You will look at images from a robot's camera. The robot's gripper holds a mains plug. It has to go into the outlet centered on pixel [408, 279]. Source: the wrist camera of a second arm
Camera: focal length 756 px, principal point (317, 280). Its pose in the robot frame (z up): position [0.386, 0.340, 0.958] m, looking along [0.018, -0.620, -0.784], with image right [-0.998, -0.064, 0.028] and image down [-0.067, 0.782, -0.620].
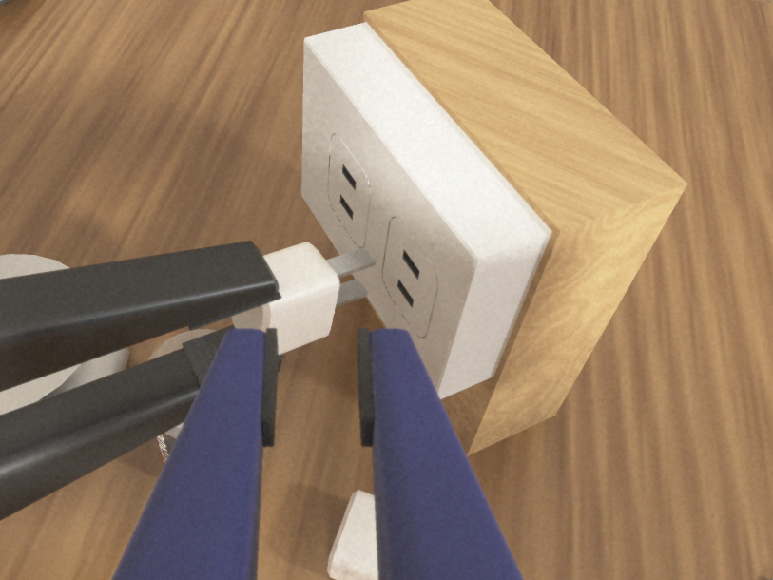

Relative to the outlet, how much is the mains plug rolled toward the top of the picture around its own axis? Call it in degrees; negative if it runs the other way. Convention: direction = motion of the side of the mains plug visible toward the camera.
2
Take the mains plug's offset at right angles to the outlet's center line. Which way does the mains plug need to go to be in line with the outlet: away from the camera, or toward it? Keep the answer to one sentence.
It needs to go toward the camera.
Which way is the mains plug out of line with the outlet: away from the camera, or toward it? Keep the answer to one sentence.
It is out of line away from the camera.
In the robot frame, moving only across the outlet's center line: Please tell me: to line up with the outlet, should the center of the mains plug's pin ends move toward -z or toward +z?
+z
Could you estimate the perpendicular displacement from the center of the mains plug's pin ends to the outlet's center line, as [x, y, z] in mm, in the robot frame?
[-5.7, 10.2, 6.8]
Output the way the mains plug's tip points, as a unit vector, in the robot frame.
[-0.82, -0.56, -0.14]
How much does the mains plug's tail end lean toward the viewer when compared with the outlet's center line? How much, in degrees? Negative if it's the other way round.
10
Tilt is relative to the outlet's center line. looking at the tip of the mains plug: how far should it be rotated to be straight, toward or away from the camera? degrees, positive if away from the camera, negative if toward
-10°
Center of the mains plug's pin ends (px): (366, 271)
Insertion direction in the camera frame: [0.90, -0.32, 0.29]
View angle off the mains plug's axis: 60°
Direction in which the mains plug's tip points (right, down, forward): [0.85, -0.30, 0.44]
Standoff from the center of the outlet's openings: 0.62 cm
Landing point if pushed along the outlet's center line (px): (385, 264)
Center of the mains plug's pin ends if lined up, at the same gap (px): (388, 286)
